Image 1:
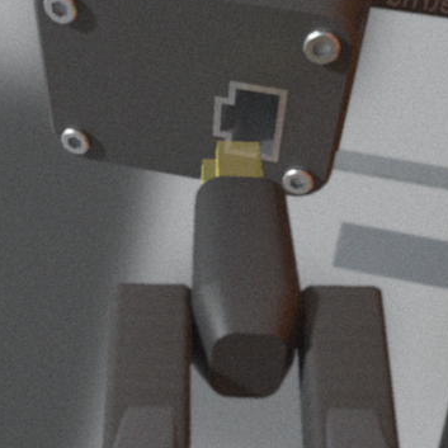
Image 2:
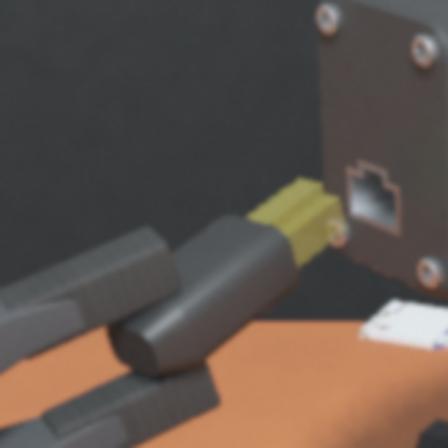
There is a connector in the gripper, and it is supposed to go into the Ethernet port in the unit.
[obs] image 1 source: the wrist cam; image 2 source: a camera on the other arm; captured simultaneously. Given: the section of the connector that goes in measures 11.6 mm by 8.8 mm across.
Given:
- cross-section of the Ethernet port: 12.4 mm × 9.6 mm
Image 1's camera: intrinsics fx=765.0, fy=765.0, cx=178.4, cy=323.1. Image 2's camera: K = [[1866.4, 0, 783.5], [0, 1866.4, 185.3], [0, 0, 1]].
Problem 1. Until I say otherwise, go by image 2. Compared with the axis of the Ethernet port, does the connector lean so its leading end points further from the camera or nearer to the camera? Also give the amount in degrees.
Further, 4°

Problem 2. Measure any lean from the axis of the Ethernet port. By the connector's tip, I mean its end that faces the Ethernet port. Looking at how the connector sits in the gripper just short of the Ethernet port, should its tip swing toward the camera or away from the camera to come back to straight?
Its tip should swing 4° toward the camera.

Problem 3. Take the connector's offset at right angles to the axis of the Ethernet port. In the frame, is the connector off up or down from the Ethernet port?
up

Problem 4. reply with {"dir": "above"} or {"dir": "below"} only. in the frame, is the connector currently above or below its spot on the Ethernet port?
{"dir": "above"}

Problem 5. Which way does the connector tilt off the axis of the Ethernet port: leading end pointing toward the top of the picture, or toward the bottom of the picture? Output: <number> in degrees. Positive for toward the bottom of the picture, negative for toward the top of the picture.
-16

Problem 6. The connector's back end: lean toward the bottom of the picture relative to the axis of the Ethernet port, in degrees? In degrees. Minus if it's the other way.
+16

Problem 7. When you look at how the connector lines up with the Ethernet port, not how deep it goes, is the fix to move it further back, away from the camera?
No

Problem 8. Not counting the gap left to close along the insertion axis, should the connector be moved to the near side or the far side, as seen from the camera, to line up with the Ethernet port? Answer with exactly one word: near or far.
near
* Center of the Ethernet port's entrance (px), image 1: (254, 123)
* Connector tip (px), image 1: (235, 173)
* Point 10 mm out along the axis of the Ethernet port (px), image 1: (242, 159)
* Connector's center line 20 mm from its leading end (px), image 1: (239, 242)
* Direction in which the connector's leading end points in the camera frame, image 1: [0.03, -0.65, 0.76]
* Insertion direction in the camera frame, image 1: [0.25, -0.75, 0.61]
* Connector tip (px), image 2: (318, 206)
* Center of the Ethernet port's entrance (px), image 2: (373, 201)
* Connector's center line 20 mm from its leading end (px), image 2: (242, 265)
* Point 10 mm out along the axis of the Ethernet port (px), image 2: (329, 215)
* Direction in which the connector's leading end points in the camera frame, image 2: [0.47, -0.49, 0.73]
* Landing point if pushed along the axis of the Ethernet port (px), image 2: (363, 192)
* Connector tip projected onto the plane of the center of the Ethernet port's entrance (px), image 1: (247, 135)
